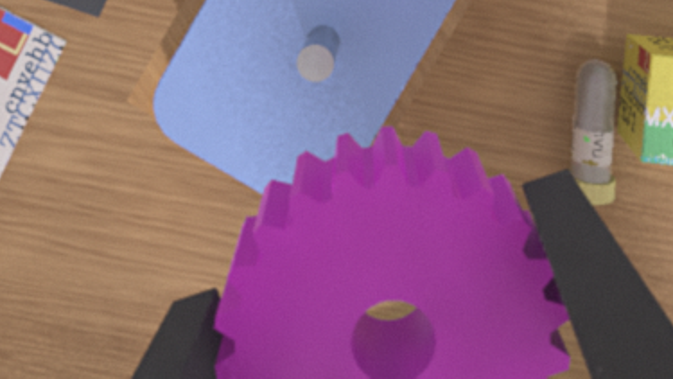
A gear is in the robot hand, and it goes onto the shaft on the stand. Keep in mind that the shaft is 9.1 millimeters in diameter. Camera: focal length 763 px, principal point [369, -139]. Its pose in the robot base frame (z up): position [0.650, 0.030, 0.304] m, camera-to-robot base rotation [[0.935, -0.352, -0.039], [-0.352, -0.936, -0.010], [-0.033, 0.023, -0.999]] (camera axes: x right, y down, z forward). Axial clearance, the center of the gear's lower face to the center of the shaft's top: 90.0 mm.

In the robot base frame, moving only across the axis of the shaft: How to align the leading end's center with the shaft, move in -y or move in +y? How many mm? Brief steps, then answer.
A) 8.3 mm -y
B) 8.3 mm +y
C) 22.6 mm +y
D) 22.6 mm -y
Move right ≈ -18.7 mm, along [0.86, -0.52, 0.00]
Move away from the camera ≈ 1.7 mm, along [-0.52, -0.86, 0.00]
y: -18.7 × -0.52 + 1.7 × -0.86 = 8.3 mm
So: B
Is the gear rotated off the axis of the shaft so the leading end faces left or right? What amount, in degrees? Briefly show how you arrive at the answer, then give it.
Leading end at [388, 283]
10 mm back along its center line: [392, 333]
If it were straight, that would be at [387, 334]
The difference has a component of 4.7 px right
At about 8.88 px/mm, that's 4.7 / 8.88 = 0.5 mm
Its tail end leans asin(0.5 / 10) = 3° that way, so its leading end points left
So: 3° left
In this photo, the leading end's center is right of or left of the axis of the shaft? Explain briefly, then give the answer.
Leading end at [388, 283], shaft at [315, 63]
Gap along the axis ≈ 90.0 mm
Pushed straight on, it lands at [391, 71]
Its miss has a component of 76.4 px right
Scale that way ≈ 4.09 px/mm
Offset = 76.4 / 4.09 = 18.7 mm
So: right
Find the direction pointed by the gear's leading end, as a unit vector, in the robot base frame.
[-0.05, 0.01, -1.00]
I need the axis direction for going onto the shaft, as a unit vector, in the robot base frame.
[0.00, 0.00, -1.00]
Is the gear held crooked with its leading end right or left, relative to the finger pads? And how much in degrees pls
3° left
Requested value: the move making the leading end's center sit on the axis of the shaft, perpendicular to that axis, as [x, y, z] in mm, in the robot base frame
[-16.8, 8.2, 0.0]
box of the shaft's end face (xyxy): [297, 45, 333, 81]
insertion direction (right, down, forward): [0.03, -0.02, 1.00]
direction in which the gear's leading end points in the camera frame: [-0.02, -0.02, 1.00]
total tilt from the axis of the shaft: 3°
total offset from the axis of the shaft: 18.7 mm
